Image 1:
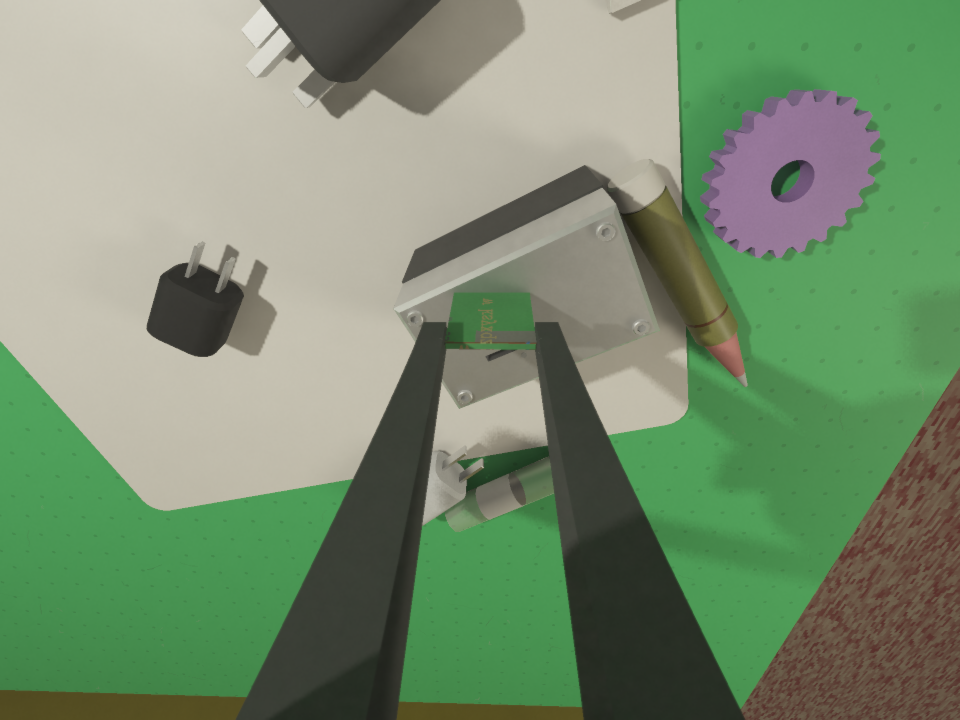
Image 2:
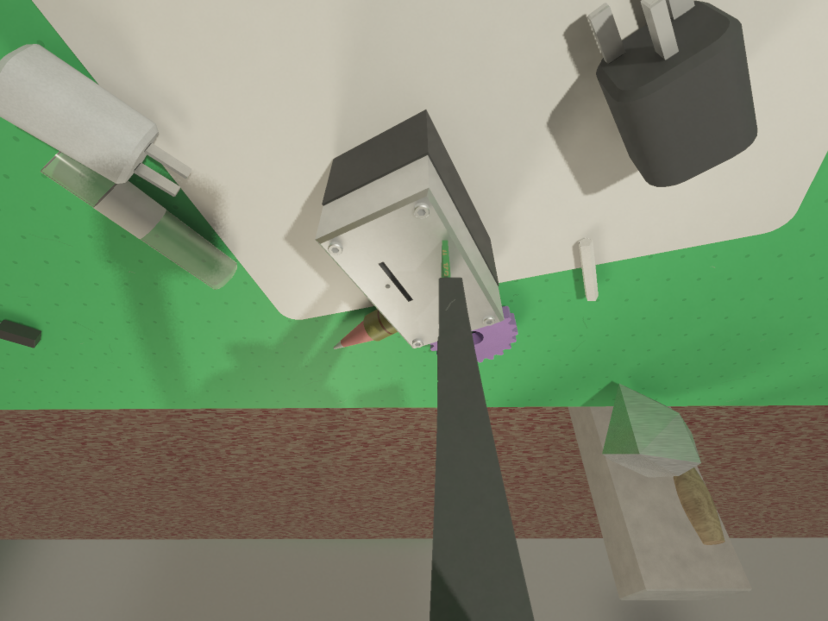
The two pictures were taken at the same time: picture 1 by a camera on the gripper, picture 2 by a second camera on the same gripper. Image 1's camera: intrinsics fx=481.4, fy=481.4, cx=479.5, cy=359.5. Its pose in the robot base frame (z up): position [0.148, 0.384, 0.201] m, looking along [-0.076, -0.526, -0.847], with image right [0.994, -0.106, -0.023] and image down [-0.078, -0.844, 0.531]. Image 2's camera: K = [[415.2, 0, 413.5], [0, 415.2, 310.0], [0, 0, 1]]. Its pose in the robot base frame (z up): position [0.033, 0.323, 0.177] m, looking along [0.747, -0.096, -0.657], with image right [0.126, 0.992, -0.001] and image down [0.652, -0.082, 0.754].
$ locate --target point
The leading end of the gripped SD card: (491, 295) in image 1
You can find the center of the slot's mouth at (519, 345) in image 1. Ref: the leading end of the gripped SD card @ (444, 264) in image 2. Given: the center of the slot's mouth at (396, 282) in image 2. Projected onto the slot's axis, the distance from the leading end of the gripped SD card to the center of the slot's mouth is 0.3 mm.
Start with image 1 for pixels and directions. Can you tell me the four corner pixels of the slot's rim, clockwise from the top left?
(485, 356), (551, 328), (554, 334), (488, 361)
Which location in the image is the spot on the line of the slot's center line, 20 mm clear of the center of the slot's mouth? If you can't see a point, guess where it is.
(522, 379)
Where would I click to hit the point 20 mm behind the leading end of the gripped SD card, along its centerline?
(490, 324)
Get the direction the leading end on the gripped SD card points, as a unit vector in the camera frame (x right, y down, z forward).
[0.03, -0.53, 0.85]
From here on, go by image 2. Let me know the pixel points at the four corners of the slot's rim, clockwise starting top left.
(377, 263), (383, 261), (413, 300), (408, 301)
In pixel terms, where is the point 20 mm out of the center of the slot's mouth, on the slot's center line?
(394, 321)
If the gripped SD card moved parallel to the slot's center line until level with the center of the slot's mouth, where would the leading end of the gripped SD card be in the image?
(444, 264)
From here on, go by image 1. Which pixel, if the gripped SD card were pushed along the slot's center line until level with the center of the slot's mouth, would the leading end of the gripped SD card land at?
(491, 294)
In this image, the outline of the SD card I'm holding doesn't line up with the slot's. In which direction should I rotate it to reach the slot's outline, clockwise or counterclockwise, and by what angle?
Counterclockwise, 26°.
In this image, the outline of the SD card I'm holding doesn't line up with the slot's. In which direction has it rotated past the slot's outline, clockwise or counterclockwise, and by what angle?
Clockwise, 26°.
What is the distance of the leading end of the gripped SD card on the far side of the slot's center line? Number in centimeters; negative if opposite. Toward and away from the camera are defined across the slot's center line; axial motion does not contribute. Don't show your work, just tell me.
-1.92
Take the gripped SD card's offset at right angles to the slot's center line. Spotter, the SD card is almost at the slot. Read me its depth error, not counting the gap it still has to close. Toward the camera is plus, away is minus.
+19.2 mm
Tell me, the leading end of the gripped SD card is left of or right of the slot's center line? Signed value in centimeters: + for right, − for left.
-0.81
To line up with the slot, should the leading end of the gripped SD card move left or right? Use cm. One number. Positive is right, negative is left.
0.81
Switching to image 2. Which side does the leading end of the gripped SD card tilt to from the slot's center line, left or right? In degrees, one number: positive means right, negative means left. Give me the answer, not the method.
0
